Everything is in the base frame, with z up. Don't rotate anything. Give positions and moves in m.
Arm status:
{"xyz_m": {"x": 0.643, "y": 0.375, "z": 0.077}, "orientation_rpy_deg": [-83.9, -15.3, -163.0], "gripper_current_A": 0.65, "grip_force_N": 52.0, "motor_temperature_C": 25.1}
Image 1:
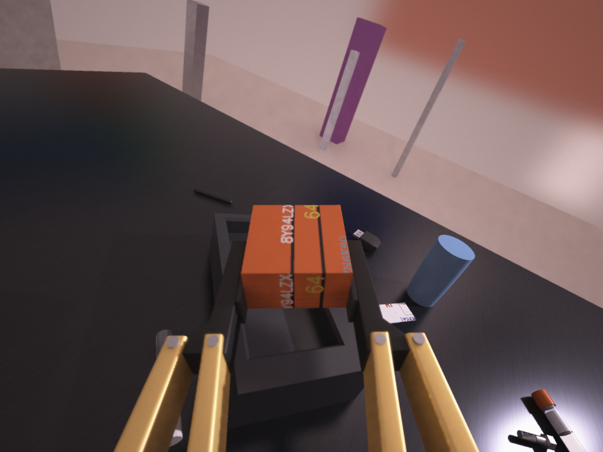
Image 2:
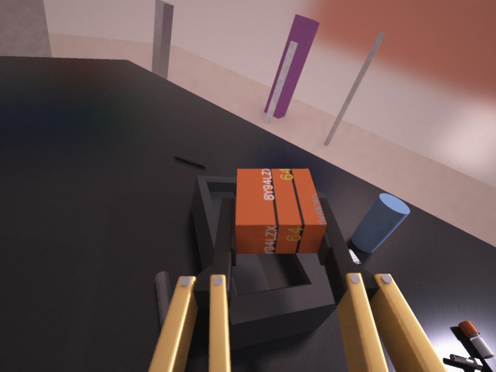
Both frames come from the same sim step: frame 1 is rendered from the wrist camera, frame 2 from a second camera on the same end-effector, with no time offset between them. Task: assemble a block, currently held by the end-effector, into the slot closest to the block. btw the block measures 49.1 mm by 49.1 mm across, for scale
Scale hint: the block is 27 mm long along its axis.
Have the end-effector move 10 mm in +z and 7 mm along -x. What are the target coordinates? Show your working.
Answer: Now at {"x": 0.643, "y": 0.375, "z": 0.077}
Move by {"x": -0.007, "y": 0.000, "z": 0.010}
x: 0.643 - 0.007 = 0.636
y: 0.375 + 0.000 = 0.375
z: 0.077 + 0.010 = 0.087
Answer: {"x": 0.636, "y": 0.375, "z": 0.087}
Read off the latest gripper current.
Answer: 0.65 A
